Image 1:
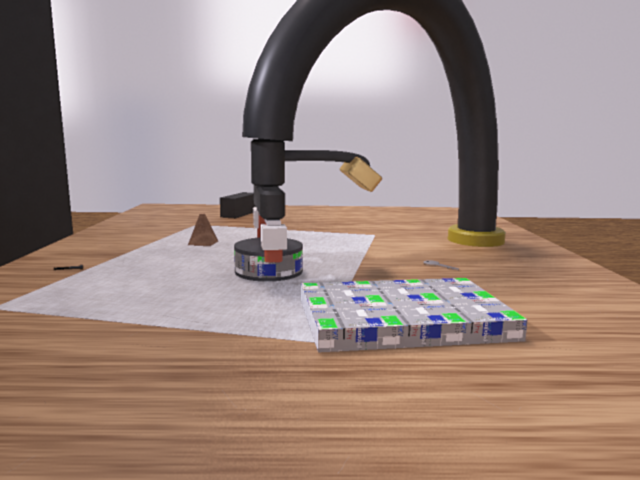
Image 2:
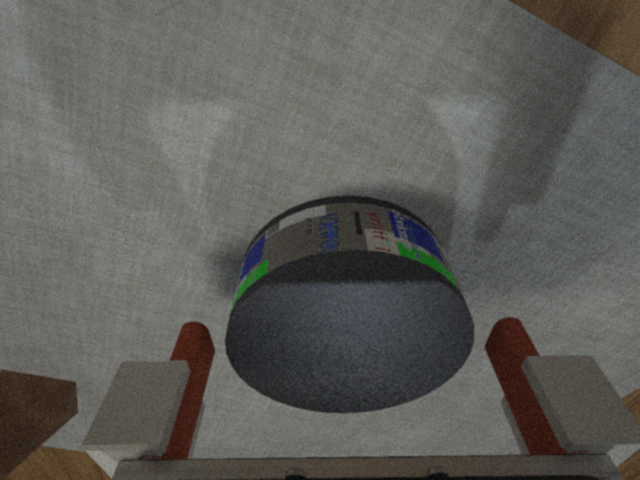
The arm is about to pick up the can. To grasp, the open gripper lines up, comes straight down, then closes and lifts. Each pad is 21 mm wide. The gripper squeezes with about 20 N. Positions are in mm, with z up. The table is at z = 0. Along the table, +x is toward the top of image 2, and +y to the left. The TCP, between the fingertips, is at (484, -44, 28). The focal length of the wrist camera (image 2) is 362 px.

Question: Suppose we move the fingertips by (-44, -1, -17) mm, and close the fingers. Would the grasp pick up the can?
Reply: No

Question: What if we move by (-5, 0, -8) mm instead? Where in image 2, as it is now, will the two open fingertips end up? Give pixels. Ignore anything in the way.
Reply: (219, 328) and (476, 325)

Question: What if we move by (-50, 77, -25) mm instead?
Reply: (88, 359) and (287, 356)

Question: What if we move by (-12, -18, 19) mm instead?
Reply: (259, 405) and (550, 401)

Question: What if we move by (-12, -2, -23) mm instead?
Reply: (233, 311) and (464, 308)
